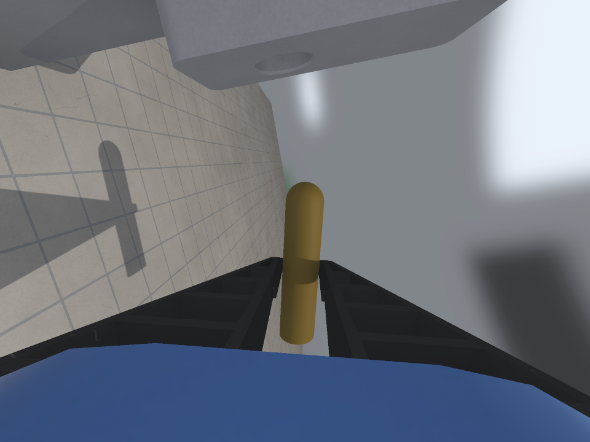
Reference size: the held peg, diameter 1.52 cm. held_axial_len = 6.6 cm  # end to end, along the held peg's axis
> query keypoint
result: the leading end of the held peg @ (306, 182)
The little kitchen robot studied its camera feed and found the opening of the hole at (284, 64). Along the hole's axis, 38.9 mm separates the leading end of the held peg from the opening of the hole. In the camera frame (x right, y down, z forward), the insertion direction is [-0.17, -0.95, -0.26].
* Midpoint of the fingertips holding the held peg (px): (301, 263)
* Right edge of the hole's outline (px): (313, 58)
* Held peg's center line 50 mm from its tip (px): (298, 299)
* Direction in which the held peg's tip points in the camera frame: [0.05, -0.98, -0.21]
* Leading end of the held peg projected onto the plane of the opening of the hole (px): (288, 72)
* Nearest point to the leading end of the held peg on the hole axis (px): (304, 186)

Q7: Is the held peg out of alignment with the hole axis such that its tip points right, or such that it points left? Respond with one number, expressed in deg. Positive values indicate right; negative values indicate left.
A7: 13

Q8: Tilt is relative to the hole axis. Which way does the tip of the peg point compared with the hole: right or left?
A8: Right

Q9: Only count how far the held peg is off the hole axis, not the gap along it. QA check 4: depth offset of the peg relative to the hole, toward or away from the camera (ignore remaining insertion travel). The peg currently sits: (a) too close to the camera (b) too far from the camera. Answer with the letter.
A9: b

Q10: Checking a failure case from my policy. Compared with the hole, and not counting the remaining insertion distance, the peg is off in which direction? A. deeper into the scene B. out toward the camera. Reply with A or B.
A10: A

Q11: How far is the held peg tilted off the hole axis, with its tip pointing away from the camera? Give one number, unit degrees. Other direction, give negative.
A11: 3

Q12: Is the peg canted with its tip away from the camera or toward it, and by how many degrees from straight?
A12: Tip away from the camera, 3°
